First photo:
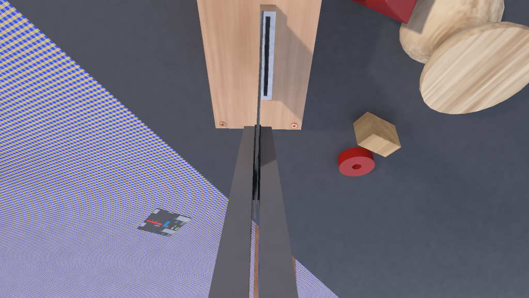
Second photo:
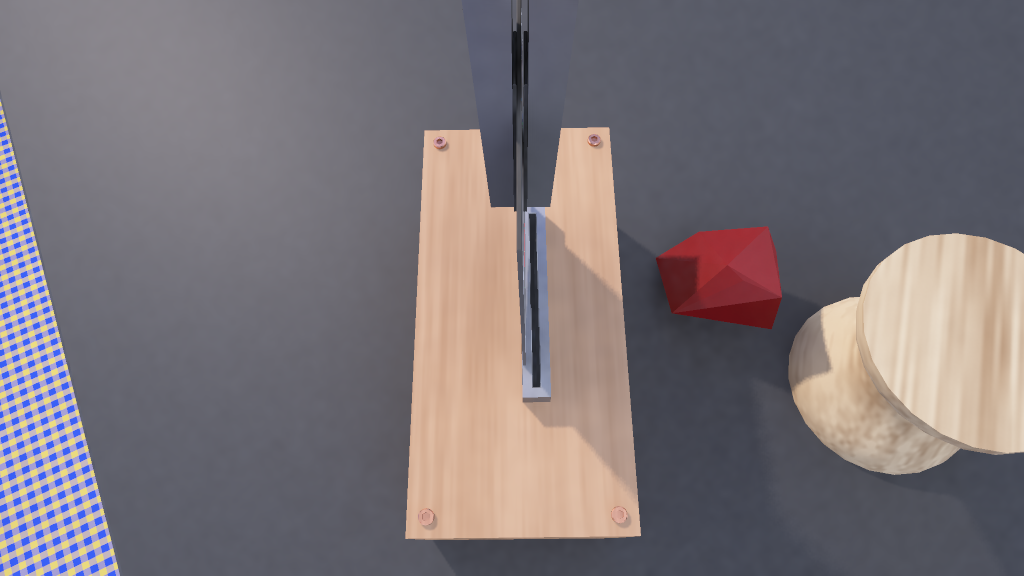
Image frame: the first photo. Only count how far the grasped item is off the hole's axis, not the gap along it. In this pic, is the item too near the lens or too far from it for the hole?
Too near
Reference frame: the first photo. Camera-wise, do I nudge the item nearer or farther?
farther
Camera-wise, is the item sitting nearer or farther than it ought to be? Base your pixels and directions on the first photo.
nearer
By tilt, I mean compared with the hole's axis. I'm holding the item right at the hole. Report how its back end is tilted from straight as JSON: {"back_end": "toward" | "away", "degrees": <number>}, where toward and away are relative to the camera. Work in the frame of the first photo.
{"back_end": "away", "degrees": 2}
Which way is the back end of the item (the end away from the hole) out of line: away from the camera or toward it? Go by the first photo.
Away from the camera
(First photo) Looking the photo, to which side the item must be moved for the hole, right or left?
Right
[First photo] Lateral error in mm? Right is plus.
-2.9 mm
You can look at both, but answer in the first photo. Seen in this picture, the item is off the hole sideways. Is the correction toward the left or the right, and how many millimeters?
Toward the right, 2.9 mm
